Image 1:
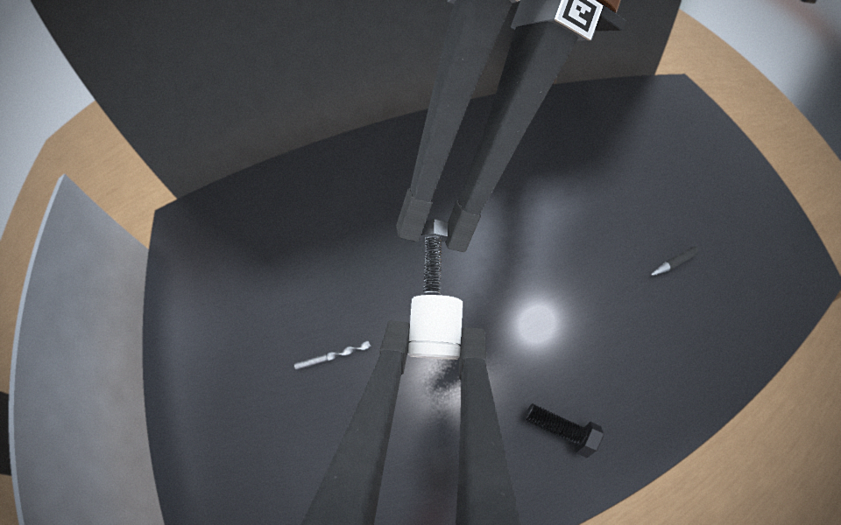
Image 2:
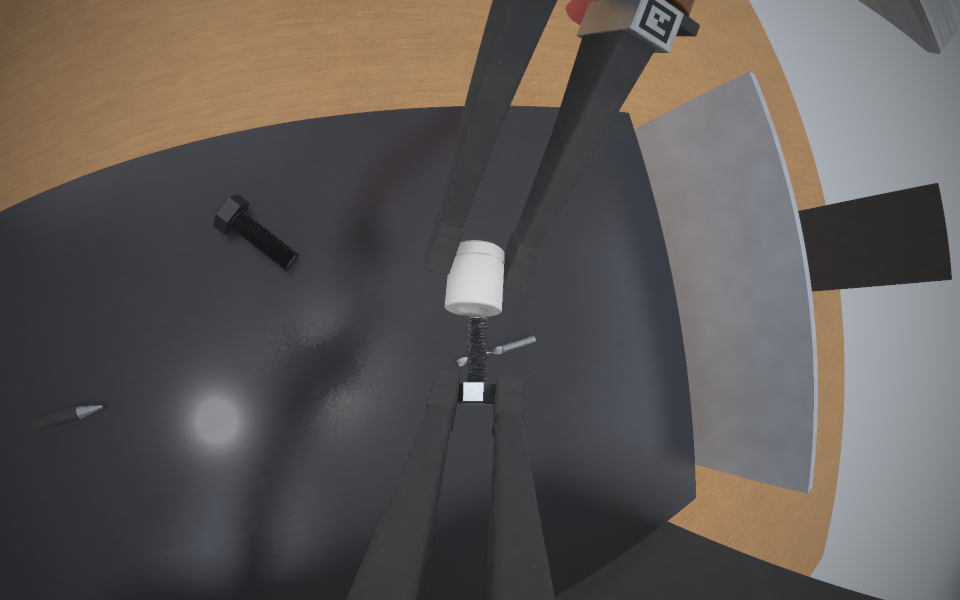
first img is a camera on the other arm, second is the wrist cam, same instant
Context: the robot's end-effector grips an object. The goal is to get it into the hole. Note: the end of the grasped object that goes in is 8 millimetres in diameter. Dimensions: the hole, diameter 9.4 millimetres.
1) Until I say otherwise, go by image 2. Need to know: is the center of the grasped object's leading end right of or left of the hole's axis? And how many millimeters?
Right, 2.1 mm
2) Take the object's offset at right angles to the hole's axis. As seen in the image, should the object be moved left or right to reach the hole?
Left
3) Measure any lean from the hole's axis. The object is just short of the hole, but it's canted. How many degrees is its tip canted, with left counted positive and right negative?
+3°
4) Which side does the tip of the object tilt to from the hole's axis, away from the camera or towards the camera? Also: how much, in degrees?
Away, 3°
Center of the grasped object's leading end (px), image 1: (431, 293)
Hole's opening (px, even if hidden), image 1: (437, 300)
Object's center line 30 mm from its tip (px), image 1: (433, 228)
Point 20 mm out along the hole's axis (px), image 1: (439, 256)
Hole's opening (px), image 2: (473, 310)
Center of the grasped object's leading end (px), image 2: (477, 318)
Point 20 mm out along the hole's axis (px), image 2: (469, 361)
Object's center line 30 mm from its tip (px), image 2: (476, 397)
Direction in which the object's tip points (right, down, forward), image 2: [0.02, -0.95, 0.31]
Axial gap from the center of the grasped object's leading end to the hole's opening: 3.0 mm
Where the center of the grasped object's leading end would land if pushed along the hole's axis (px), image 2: (478, 311)
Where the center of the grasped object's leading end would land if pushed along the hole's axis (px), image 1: (431, 300)
